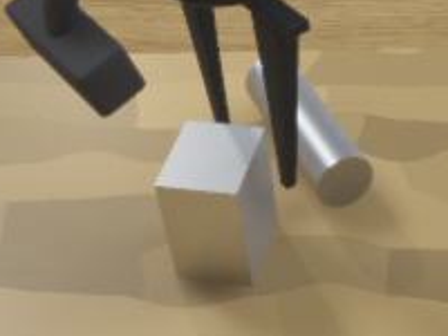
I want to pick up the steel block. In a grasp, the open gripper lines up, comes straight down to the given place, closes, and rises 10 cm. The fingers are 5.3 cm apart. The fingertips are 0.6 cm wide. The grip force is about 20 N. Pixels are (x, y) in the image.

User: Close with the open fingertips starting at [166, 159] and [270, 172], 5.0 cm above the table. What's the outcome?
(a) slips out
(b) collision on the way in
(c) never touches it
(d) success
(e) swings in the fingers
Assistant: d
